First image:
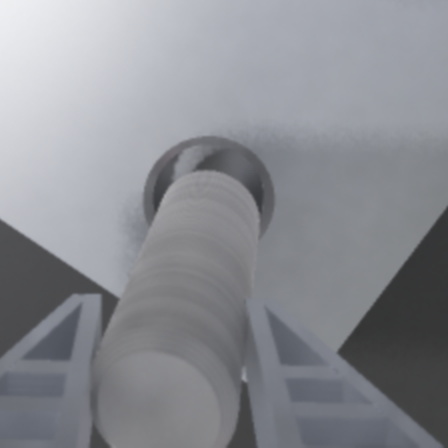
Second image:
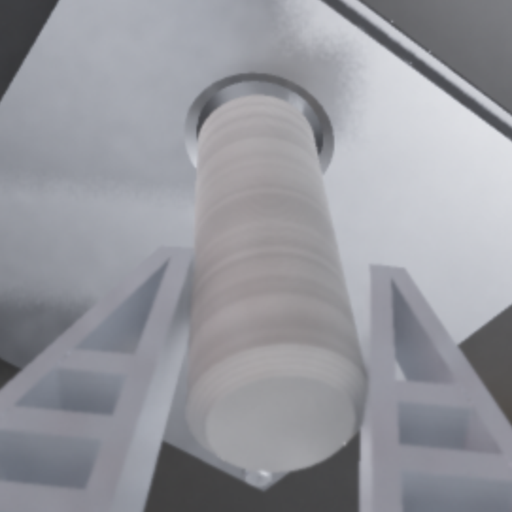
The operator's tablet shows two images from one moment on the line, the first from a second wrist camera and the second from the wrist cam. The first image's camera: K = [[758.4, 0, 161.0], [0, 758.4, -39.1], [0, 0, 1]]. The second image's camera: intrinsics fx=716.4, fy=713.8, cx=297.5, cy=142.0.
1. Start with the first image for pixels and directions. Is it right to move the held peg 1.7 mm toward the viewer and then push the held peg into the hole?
Not yet. Tilt the held peg's tail end 10.1° to the right, pivoting on its tip. Then make that move, and slide it straight in.
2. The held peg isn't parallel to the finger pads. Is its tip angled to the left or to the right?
Right
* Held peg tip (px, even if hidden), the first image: (210, 214)
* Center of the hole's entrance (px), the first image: (208, 200)
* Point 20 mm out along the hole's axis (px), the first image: (216, 248)
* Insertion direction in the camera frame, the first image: [0.00, -0.09, 1.00]
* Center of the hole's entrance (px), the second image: (258, 140)
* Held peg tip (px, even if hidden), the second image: (255, 140)
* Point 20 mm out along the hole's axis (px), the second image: (241, 211)
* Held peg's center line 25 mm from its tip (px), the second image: (264, 234)
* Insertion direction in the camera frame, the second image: [0.08, -0.53, 0.85]
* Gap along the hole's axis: 2.6 mm
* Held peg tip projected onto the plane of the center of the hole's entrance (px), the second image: (257, 132)
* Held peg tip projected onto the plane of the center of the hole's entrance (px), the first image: (209, 208)
